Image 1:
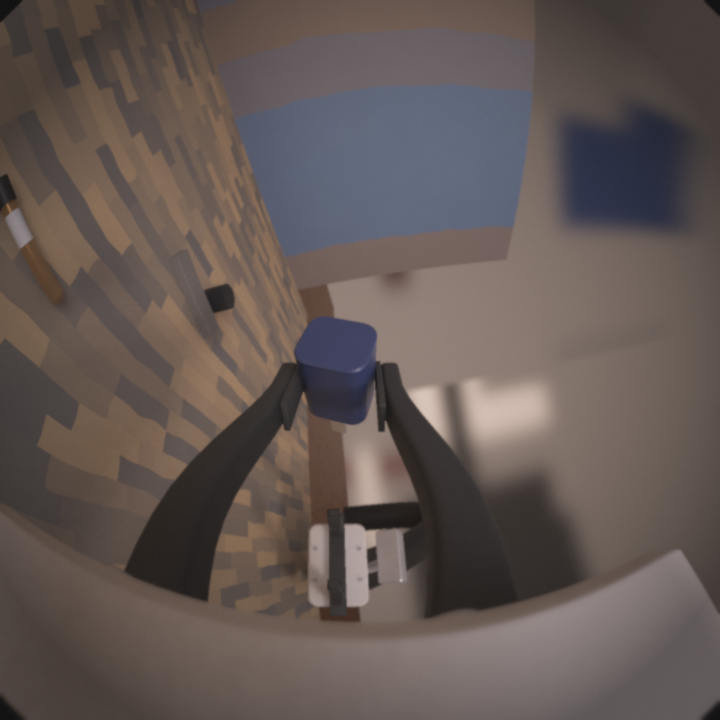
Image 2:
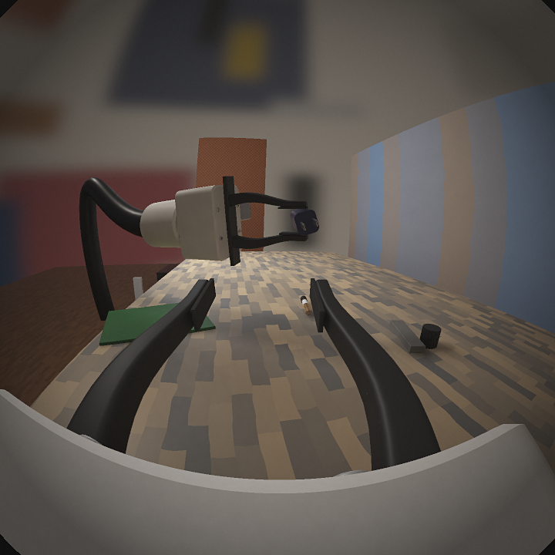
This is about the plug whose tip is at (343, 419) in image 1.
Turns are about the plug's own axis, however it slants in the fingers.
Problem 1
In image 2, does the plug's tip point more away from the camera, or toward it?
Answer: Toward
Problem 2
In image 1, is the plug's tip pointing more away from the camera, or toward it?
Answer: Away
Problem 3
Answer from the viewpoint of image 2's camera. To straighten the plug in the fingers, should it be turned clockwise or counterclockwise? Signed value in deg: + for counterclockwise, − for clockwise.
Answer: -15
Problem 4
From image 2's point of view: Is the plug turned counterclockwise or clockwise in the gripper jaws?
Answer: Counterclockwise
